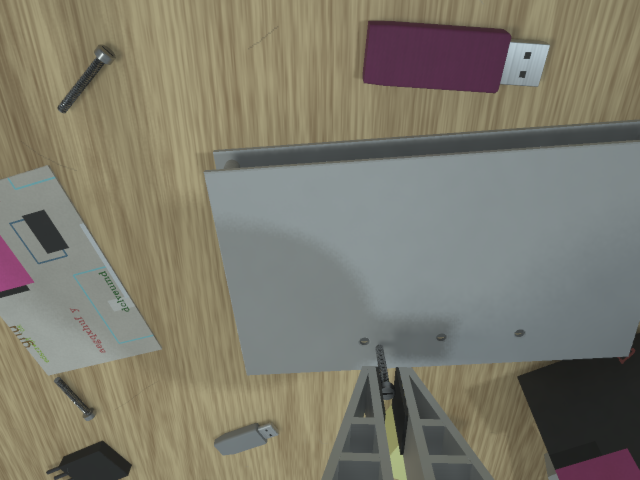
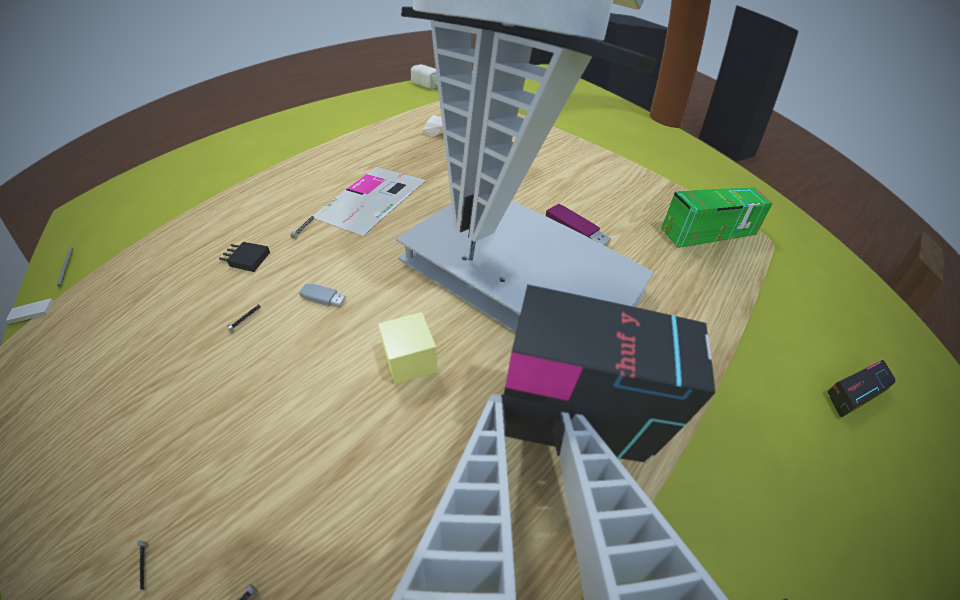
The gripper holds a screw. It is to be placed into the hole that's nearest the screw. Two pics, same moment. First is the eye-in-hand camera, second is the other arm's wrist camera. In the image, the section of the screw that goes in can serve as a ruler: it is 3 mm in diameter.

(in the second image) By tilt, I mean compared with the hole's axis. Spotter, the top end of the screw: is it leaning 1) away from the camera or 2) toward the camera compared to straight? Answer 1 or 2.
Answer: 1
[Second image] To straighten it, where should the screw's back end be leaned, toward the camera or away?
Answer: It should be leaned toward the camera.
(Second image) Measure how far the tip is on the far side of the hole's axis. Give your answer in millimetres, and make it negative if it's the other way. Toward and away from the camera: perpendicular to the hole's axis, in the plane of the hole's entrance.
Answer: -4.0
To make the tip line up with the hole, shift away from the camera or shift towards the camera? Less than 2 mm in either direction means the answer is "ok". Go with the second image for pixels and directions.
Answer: Away
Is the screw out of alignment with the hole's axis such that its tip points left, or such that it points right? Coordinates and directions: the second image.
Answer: Left
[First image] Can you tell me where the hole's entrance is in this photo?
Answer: (364, 342)
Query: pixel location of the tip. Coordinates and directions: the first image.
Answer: (379, 347)
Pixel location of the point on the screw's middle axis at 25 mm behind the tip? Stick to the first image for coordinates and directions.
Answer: (386, 393)
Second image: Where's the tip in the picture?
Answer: (470, 259)
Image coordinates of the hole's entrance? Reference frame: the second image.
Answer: (464, 257)
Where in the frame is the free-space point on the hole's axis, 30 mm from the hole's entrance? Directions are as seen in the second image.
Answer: (465, 217)
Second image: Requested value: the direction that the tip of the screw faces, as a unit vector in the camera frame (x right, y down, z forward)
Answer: [-0.14, 0.73, 0.67]
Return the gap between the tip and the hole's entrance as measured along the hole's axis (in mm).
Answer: 2.2 mm
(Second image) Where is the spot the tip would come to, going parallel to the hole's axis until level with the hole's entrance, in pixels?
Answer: (470, 262)
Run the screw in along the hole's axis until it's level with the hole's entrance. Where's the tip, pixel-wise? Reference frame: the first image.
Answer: (378, 343)
